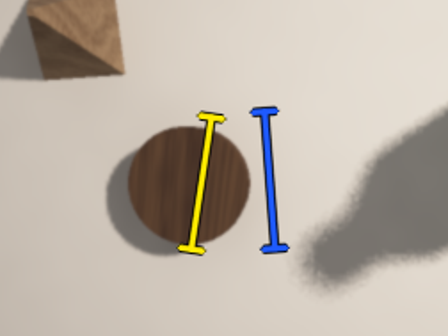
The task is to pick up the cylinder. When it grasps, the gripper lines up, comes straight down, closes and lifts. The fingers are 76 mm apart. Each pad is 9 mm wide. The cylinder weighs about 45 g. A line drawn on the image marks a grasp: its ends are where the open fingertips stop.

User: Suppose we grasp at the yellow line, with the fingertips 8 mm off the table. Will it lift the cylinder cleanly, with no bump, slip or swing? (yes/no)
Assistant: yes
